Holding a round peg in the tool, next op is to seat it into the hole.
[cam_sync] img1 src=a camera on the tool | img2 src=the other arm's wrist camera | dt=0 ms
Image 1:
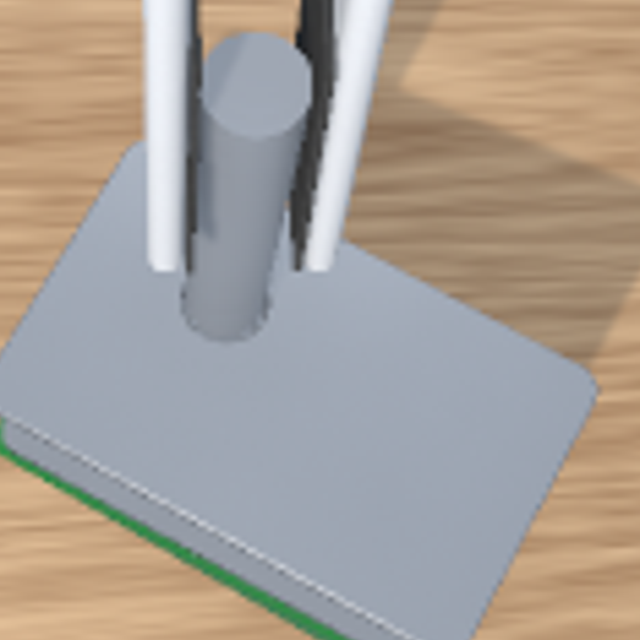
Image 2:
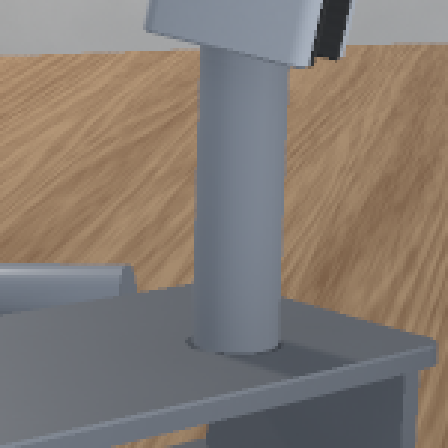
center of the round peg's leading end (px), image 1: (225, 299)
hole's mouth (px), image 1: (225, 301)
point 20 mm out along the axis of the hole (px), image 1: (231, 252)
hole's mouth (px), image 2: (234, 343)
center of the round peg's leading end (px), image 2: (235, 342)
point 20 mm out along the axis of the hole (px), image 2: (238, 192)
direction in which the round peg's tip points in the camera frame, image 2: [-0.06, 0.99, 0.16]
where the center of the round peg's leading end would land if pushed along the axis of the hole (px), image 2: (235, 343)
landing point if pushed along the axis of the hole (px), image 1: (225, 299)
